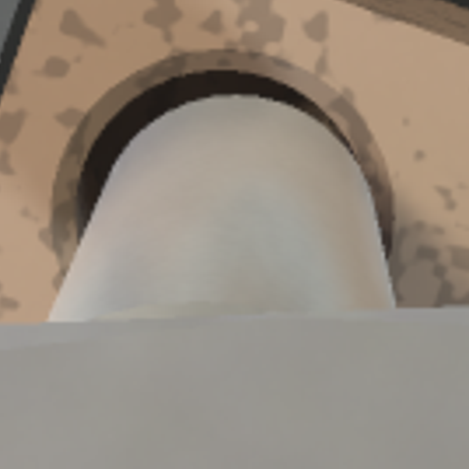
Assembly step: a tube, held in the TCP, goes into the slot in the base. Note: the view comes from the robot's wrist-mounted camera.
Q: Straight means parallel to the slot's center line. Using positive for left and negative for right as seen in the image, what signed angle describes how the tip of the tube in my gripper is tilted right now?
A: -3°
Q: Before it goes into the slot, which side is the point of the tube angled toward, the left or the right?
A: It's angled toward the right.
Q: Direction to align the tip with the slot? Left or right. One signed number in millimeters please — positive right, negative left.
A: -1
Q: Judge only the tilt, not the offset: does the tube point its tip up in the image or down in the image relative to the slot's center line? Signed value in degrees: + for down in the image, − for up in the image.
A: 0
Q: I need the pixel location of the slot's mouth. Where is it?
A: (220, 217)
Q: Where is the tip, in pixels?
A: (235, 228)
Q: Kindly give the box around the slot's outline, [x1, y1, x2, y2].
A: [74, 73, 369, 359]
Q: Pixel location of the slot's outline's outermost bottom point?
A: (216, 358)
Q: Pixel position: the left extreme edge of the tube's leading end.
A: (112, 223)
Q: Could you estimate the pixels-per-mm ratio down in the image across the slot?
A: 11.7
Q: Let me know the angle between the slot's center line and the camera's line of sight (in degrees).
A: 12°
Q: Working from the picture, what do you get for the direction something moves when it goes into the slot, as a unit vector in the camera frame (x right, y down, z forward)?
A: [0.11, -0.17, 0.98]
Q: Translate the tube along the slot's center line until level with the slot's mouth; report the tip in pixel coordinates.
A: (234, 219)
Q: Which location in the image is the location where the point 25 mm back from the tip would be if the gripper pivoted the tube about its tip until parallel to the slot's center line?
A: (250, 307)
